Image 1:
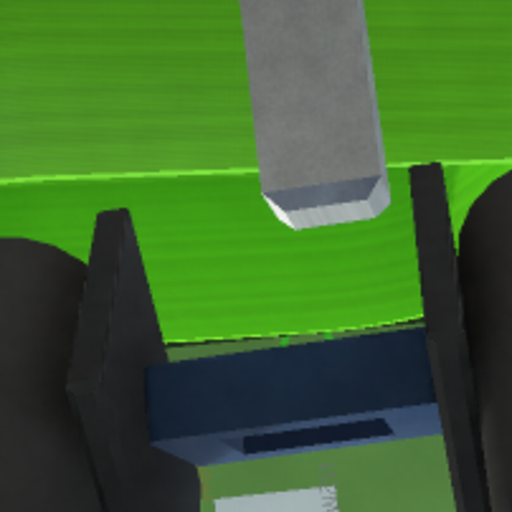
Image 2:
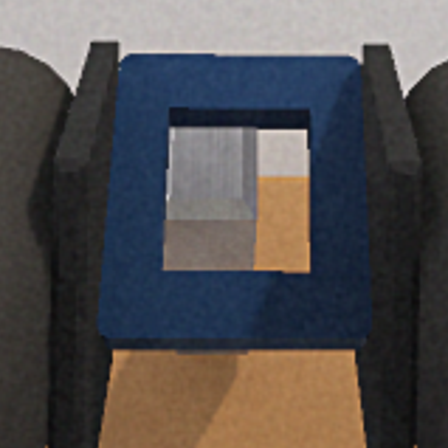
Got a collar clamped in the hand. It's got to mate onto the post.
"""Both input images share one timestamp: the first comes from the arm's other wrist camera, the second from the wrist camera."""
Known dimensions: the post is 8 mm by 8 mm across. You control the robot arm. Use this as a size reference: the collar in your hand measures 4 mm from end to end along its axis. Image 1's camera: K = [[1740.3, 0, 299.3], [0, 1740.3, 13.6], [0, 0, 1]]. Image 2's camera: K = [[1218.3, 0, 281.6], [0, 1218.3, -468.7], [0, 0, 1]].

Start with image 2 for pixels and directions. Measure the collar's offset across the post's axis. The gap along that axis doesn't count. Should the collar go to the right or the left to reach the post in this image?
The left
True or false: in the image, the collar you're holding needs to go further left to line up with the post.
True
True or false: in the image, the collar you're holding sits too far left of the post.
False
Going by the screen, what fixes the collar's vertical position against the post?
Bring it higher
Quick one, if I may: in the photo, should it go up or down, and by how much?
Up, 5.9 mm
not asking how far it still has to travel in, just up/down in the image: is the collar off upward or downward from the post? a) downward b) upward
a
